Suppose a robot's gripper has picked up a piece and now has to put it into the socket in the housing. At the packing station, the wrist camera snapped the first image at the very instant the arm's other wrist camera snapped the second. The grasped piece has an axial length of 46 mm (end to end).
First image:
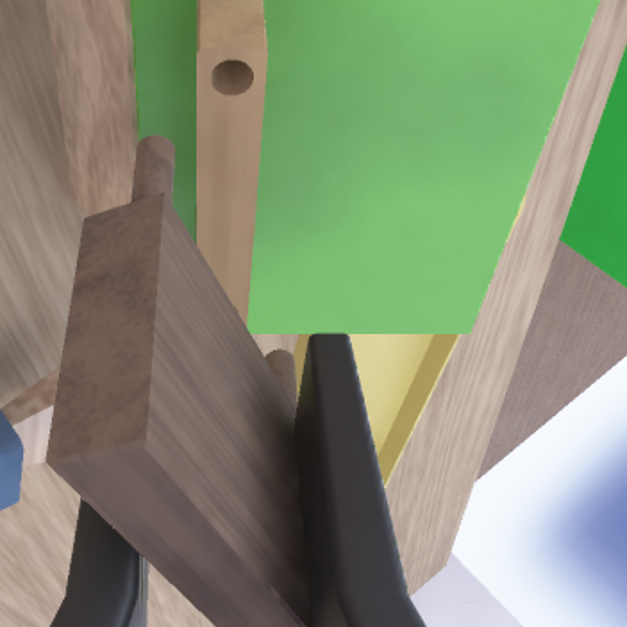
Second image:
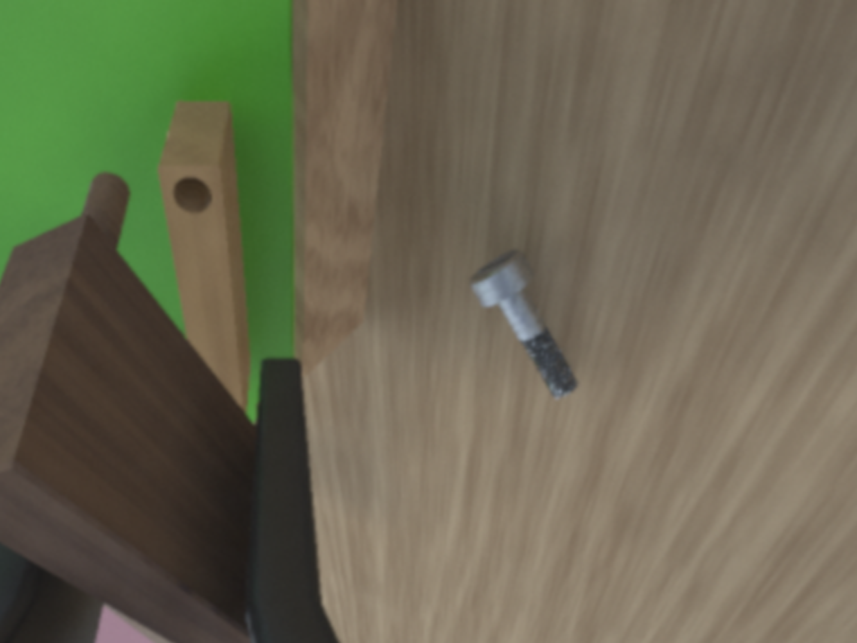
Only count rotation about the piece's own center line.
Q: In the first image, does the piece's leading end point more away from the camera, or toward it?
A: Away
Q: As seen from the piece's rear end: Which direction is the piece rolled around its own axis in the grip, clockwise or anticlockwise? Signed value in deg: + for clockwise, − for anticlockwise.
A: -24
